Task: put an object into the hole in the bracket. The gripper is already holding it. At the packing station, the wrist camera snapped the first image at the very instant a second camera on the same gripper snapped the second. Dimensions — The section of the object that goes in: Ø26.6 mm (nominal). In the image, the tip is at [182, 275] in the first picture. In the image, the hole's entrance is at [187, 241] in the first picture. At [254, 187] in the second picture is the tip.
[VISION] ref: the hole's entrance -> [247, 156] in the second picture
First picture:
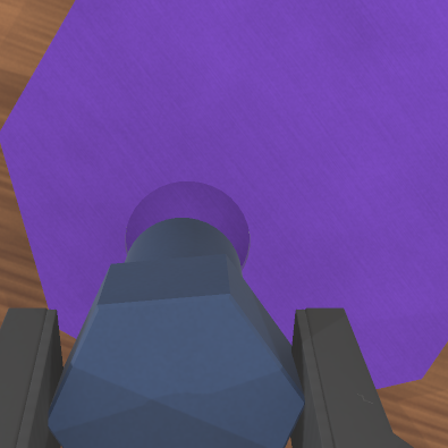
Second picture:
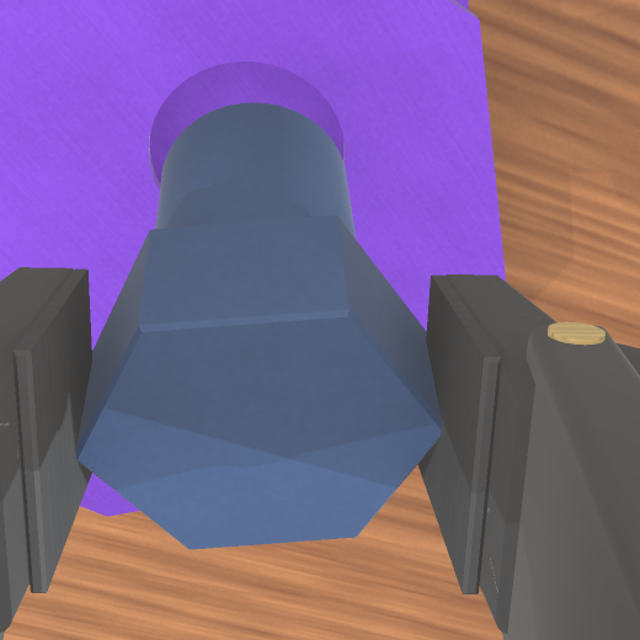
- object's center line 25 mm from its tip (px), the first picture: [179, 329]
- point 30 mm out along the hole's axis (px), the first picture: [187, 303]
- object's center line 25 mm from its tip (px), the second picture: [256, 295]
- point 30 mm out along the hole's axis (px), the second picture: [245, 261]
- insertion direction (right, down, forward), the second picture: [-0.03, -0.62, 0.79]
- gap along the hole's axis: 13.7 mm
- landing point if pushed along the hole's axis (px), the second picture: [254, 144]
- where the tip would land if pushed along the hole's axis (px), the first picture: [183, 249]

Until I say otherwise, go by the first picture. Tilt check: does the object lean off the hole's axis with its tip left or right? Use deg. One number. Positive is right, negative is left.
1

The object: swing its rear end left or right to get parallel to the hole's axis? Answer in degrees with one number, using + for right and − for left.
1

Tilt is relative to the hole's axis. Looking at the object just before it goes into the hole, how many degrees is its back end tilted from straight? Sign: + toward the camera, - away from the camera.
+3°

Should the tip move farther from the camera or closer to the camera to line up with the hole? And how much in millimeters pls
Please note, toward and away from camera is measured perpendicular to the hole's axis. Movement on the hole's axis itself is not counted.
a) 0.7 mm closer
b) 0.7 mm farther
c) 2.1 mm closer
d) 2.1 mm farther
c
